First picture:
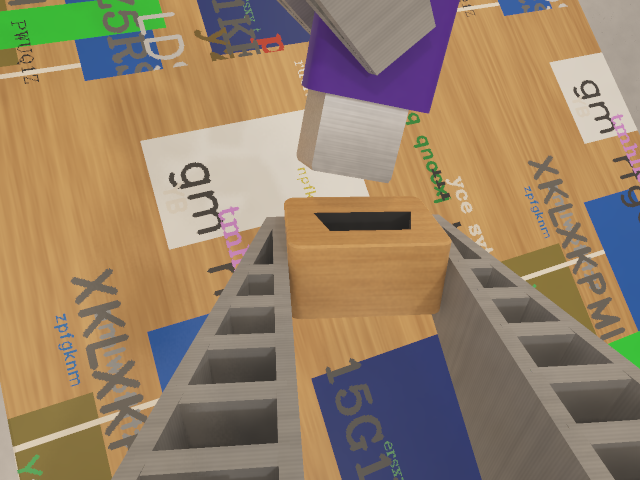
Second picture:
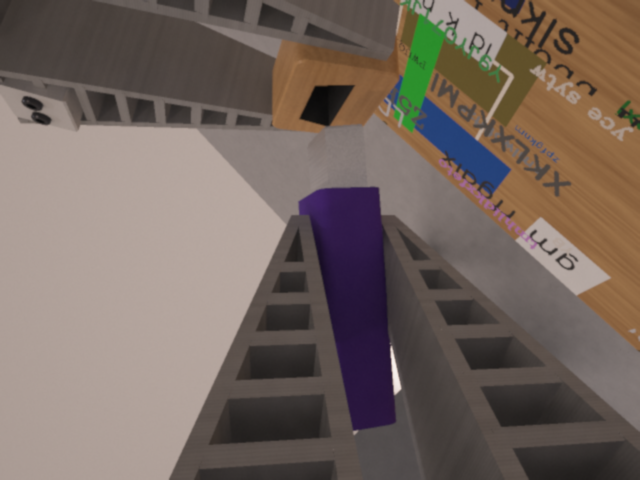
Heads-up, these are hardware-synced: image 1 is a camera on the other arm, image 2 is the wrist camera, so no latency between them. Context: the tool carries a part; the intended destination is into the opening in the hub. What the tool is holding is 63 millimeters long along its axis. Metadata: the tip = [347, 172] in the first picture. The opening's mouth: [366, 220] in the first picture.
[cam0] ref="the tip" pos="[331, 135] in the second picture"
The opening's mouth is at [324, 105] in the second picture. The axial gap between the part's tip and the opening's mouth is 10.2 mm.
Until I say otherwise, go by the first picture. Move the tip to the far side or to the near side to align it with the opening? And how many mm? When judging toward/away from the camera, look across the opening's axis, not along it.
Far side, 0.5 mm
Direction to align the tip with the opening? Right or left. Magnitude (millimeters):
Right, 4.4 mm
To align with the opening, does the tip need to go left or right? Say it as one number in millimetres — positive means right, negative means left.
4.4
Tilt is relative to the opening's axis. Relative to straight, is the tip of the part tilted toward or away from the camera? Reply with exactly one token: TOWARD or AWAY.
TOWARD
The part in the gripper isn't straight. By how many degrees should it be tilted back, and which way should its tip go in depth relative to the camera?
8°, tip away from the camera
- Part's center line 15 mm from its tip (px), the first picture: [364, 92]
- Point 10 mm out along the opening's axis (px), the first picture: [370, 173]
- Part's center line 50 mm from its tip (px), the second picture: [347, 353]
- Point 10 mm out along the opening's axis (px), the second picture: [324, 143]
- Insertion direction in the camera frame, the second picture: [-0.02, -0.97, 0.24]
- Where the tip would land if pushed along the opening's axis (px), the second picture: [330, 96]
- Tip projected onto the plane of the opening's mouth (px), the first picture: [344, 220]
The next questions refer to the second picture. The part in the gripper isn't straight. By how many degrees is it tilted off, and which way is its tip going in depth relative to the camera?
12°, tip toward the camera
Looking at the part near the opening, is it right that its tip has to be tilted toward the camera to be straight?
No
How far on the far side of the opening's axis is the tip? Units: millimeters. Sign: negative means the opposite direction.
-4.1
